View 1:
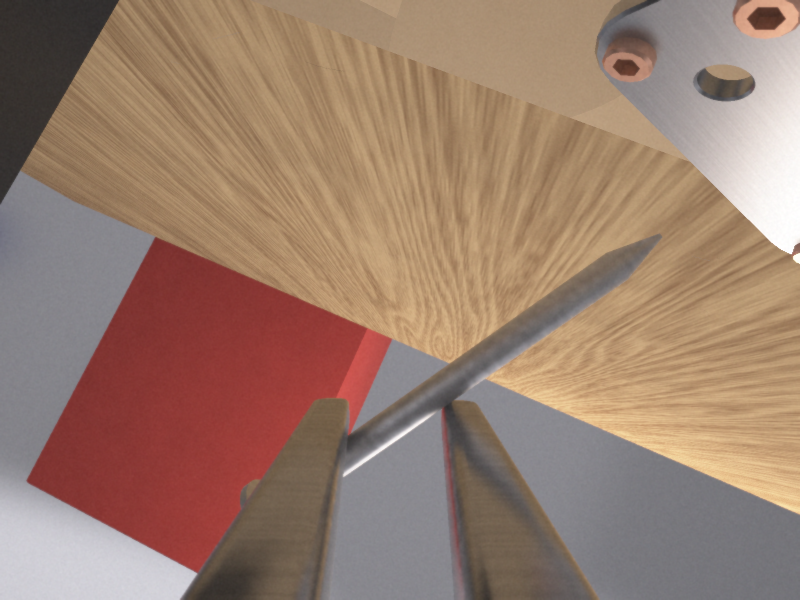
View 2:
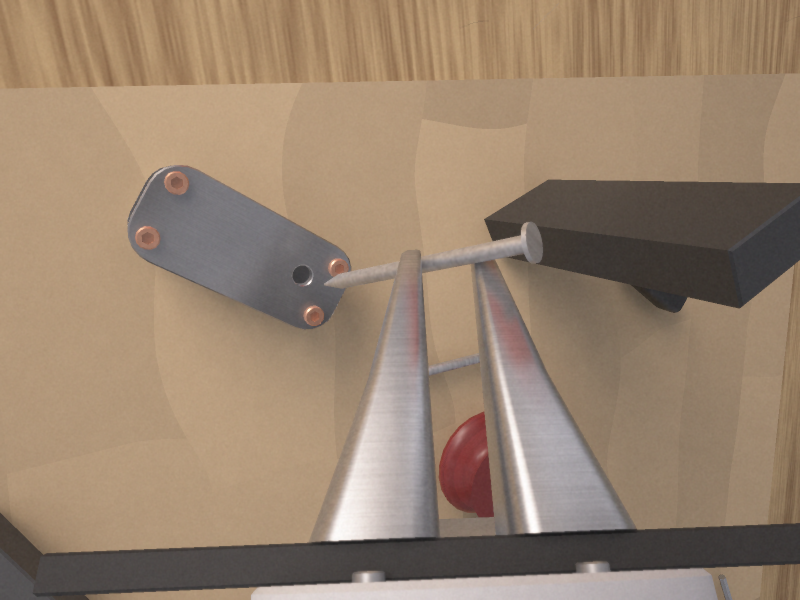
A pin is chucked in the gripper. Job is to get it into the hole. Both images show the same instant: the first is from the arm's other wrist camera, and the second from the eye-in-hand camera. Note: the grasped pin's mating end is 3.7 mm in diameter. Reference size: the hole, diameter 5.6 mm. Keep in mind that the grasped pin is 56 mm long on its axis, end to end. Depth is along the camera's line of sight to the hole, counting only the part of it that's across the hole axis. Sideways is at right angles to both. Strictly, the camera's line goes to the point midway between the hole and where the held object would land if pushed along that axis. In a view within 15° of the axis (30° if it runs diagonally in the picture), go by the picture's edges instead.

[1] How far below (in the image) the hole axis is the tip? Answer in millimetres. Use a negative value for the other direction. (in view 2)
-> -0.8
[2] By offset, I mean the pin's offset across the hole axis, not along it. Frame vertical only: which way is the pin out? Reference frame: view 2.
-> Toward the top
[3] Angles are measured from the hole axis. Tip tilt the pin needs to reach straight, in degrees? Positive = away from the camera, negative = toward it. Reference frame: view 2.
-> +19°
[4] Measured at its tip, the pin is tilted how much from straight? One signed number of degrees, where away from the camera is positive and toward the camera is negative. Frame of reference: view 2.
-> -19°
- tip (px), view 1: (660, 235)
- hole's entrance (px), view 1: (723, 83)
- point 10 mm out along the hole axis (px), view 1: (693, 162)
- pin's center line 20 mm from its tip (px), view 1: (506, 343)
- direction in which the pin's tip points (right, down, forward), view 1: [0.80, -0.59, -0.15]
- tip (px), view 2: (324, 284)
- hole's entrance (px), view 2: (302, 275)
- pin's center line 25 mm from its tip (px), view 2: (405, 268)
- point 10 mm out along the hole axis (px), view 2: (313, 281)
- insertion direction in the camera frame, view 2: [-0.43, -0.20, 0.88]
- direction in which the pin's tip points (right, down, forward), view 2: [-0.81, 0.13, 0.58]
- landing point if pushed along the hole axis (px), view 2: (303, 272)
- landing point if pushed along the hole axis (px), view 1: (717, 86)
